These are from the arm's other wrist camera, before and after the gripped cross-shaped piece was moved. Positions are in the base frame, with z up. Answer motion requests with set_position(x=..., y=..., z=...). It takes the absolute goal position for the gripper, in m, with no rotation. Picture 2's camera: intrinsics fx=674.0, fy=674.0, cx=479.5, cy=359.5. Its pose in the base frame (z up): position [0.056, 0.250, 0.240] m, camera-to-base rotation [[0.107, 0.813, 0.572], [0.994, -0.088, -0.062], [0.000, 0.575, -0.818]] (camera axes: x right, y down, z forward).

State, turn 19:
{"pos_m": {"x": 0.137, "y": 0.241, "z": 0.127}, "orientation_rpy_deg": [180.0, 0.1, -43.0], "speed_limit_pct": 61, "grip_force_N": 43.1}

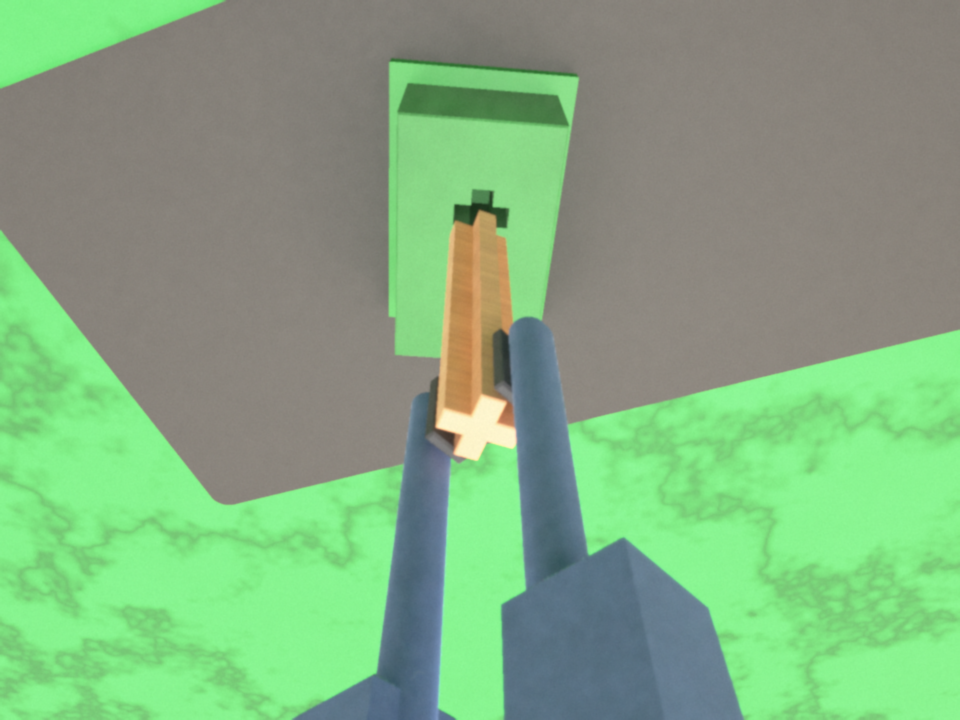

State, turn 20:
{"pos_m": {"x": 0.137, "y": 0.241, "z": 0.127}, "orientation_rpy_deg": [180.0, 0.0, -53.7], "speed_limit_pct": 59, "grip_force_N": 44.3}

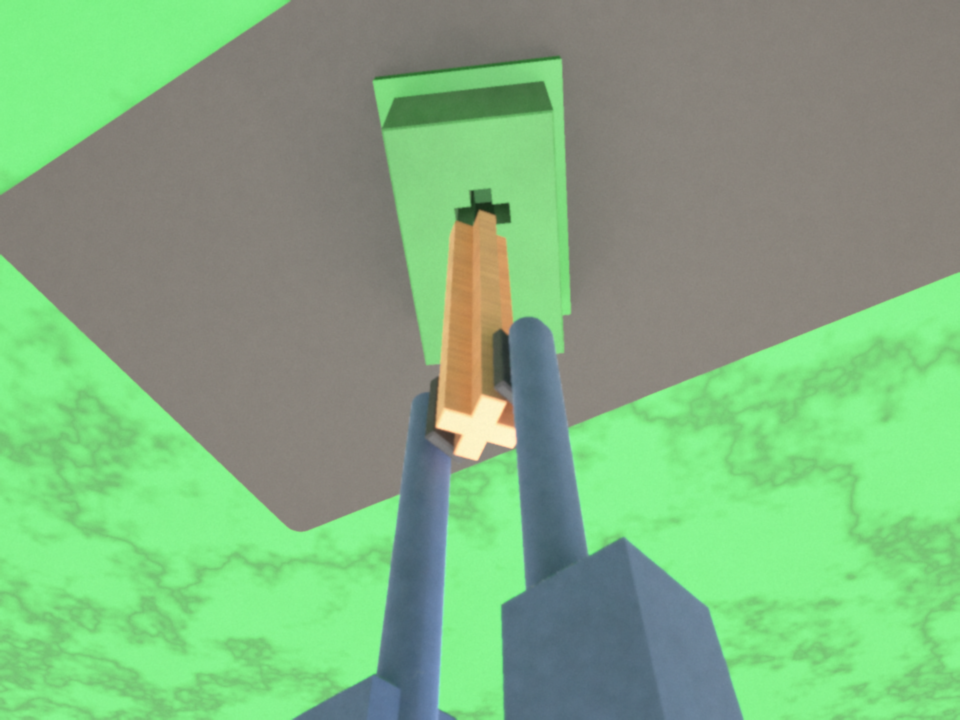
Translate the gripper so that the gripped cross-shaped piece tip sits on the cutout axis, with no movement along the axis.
set_position(x=0.140, y=0.242, z=0.127)
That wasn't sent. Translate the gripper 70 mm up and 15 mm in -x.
set_position(x=0.122, y=0.241, z=0.197)
